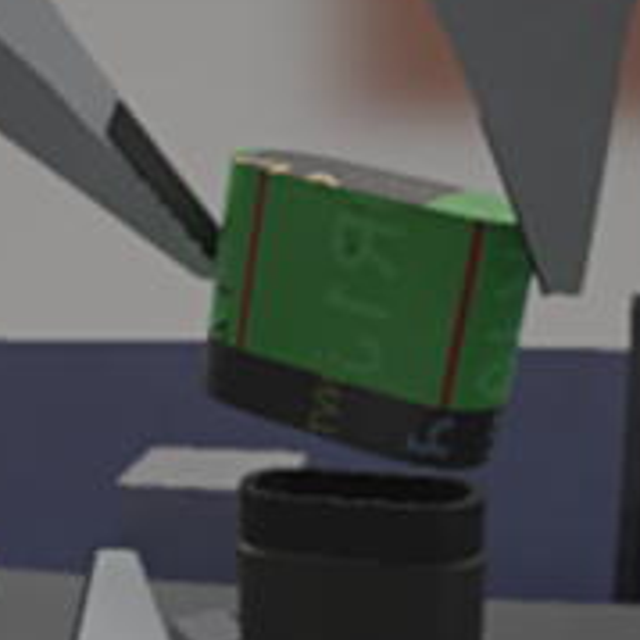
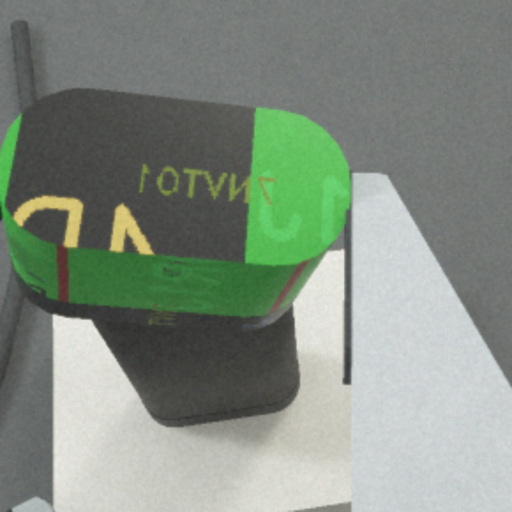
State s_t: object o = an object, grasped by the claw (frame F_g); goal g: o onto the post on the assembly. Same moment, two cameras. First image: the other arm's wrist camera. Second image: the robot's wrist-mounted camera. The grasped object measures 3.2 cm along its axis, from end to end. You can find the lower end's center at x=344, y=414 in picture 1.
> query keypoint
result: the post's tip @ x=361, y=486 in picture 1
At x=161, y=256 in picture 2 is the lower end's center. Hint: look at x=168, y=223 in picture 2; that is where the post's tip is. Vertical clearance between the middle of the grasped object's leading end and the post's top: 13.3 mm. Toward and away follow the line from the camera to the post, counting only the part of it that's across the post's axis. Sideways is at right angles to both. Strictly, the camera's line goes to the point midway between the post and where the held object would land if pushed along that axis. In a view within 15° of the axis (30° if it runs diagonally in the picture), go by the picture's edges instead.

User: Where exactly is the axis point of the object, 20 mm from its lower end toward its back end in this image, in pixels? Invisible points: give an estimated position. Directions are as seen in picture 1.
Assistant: x=370, y=270
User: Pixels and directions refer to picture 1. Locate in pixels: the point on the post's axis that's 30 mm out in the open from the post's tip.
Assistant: x=359, y=279
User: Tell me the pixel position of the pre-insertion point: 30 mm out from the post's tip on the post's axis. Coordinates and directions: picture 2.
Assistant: x=139, y=138
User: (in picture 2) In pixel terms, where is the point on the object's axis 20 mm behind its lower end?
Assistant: x=172, y=208
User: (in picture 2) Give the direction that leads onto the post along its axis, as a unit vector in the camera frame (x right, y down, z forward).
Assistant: [-0.01, 0.53, 0.85]
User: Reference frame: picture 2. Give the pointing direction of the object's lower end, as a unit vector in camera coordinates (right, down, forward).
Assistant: [-0.21, 0.48, 0.85]
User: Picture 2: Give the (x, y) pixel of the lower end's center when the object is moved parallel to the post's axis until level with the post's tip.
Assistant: x=172, y=286
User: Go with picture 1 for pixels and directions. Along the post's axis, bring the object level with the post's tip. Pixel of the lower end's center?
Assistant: x=345, y=509
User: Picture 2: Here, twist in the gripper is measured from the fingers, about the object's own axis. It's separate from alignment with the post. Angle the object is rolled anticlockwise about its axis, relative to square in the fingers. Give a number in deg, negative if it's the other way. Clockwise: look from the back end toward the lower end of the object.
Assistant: -0.3
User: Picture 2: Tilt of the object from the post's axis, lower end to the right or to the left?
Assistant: left
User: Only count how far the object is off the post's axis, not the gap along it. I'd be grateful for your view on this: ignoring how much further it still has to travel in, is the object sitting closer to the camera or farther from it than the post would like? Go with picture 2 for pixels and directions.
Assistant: closer
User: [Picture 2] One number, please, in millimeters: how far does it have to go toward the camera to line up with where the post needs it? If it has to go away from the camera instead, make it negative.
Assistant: -10.1 mm
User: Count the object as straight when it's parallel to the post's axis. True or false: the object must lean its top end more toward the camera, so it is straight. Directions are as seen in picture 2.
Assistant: False
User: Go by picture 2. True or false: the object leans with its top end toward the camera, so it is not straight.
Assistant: True
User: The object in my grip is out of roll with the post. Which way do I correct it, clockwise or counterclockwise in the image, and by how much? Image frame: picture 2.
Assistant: Counterclockwise, by 9.5°.
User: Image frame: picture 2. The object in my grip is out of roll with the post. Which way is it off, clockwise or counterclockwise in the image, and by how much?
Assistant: Clockwise, by 9.5°.
